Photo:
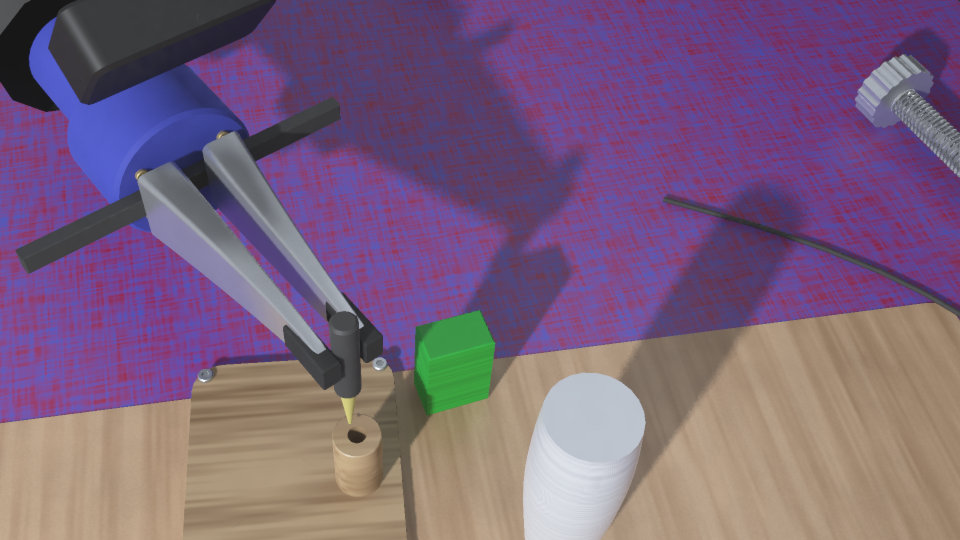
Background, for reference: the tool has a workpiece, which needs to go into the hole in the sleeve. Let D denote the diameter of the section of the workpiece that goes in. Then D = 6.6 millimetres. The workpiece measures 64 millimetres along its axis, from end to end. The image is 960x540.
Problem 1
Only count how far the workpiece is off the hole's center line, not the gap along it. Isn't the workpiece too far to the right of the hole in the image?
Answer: No

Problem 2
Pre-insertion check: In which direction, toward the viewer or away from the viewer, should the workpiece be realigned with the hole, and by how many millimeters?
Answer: Toward the viewer, 3.7 mm

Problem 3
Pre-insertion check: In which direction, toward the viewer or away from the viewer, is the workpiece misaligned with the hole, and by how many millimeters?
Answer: Away from the viewer, 3.7 mm
